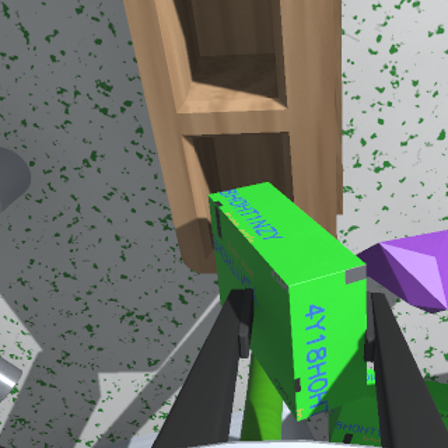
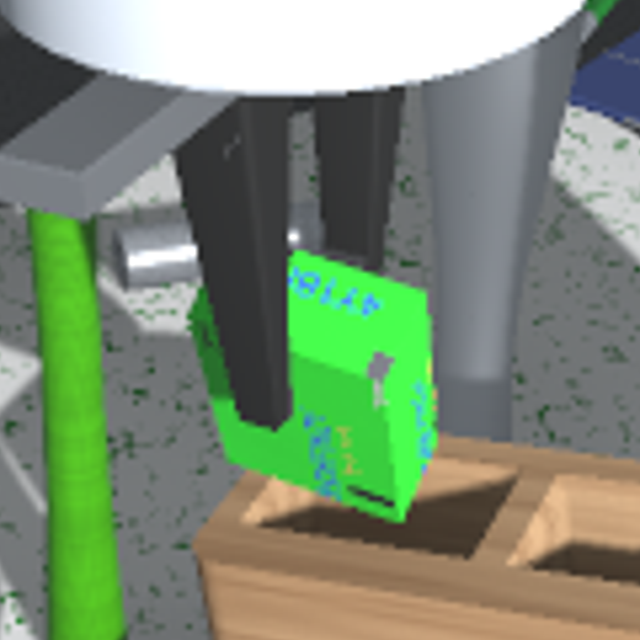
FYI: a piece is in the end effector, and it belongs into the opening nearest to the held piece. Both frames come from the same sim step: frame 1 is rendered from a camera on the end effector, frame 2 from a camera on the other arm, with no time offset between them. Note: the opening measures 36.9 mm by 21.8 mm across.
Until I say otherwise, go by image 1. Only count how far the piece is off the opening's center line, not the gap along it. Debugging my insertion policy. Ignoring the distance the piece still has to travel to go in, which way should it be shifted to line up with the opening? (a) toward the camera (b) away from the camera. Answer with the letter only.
a
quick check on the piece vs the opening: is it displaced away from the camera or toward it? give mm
away from the camera, 8 mm
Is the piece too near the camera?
No
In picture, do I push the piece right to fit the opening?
No
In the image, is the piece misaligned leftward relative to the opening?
No
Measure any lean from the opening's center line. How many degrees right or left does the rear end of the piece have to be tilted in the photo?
23° left.
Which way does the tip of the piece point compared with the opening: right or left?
Left
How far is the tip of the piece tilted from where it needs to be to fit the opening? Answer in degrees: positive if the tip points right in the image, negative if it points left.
-23°
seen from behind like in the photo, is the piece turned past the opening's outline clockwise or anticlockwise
clockwise
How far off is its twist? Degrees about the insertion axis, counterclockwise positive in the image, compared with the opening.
-3
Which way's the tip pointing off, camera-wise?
Away from the camera.
